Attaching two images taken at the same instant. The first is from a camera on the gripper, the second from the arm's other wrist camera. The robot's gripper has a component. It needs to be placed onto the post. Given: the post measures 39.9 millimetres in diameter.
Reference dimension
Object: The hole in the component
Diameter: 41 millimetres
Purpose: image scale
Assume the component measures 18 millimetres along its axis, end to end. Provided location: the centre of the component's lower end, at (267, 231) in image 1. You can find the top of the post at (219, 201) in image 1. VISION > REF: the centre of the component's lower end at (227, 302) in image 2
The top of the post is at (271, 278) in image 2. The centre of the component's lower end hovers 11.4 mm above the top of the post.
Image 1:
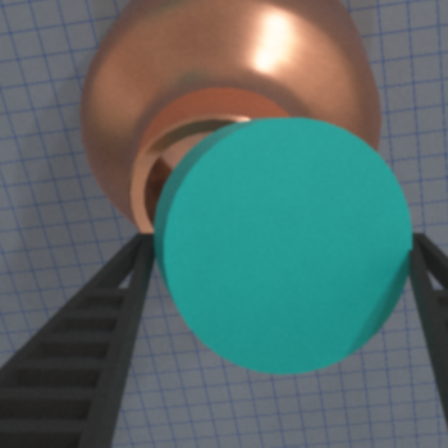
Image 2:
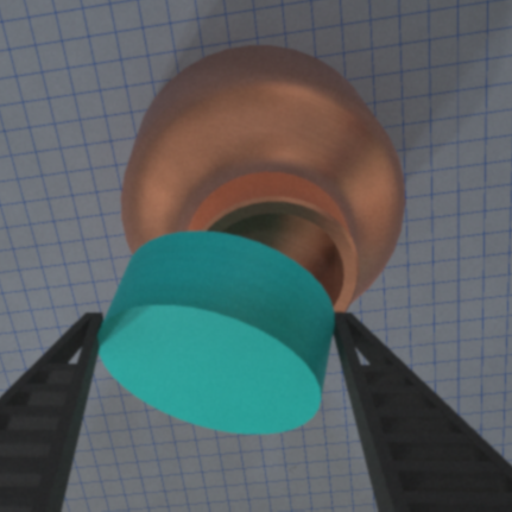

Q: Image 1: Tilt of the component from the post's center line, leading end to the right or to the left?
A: Left
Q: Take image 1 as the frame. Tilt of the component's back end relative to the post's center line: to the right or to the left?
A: Right
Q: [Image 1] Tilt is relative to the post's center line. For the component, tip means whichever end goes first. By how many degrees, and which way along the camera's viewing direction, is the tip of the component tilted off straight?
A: 25° away from the camera
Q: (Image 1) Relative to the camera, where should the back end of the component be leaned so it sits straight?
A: Away from the camera
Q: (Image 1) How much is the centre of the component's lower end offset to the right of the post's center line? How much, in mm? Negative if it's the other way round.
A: 10.2
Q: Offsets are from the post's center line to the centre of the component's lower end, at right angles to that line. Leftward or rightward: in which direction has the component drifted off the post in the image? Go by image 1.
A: Rightward
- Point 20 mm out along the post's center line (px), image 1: (213, 253)
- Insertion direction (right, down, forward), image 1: [0.05, -0.42, 0.90]
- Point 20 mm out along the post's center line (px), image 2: (278, 326)
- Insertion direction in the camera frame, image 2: [0.05, -0.42, 0.90]
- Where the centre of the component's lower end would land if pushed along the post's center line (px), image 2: (226, 276)
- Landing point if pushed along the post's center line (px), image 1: (267, 203)
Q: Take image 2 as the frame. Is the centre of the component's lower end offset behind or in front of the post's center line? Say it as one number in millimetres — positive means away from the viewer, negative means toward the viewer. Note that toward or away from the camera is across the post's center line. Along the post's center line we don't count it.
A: -1.5
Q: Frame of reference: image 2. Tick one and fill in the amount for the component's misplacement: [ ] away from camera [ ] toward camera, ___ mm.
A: Toward camera, 1.5 mm
